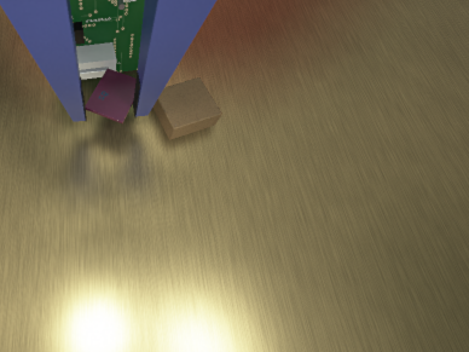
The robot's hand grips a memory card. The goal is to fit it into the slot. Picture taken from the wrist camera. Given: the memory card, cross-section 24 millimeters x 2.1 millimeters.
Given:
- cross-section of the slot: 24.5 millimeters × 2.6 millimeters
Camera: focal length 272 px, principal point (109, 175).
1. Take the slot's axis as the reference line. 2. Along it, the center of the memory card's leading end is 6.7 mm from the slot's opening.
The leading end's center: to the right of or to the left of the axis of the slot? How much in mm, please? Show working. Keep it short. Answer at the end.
Leading end at (125, 75), slot at (87, 71)
Gap along the axis ≈ 6.7 mm
Pushed straight in, it lands at (123, 67)
Its miss has a component of 35.5 px to the right
Scale that way ≈ 1.62 px/mm
Offset = 35.5 / 1.62 = 21.9 mm
Final answer: right, 21.9 mm
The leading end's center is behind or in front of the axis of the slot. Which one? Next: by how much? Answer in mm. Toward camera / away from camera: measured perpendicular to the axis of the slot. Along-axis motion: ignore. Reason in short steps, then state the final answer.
Leading end at (125, 75), slot at (87, 71)
Gap along the axis ≈ 6.7 mm
Pushed straight in, it lands at (123, 67)
Its miss has a component of 4.0 px away from the viewer
Scale that way ≈ 1.19 px/mm
Offset = 4.0 / 1.19 = 3.4 mm
Final answer: behind, 3.4 mm
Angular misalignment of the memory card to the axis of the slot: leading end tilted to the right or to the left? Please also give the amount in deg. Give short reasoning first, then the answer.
Leading end at (125, 75)
30 mm back along its center line: (104, 112)
If it were straight, that would be at (134, 116)
The difference has a component of 28.9 px to the left
At about 1.75 px/mm, that's 28.9 / 1.75 = 16.5 mm
Its back end leans asin(16.5 / 30) = 33° that way, so its leading end points to the right
Final answer: right, 33°
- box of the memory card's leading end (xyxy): [107, 67, 143, 83]
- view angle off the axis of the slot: 46°
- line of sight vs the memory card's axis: 51°
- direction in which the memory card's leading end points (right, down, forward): [0.41, -0.84, 0.34]
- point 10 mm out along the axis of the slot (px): (90, 83)
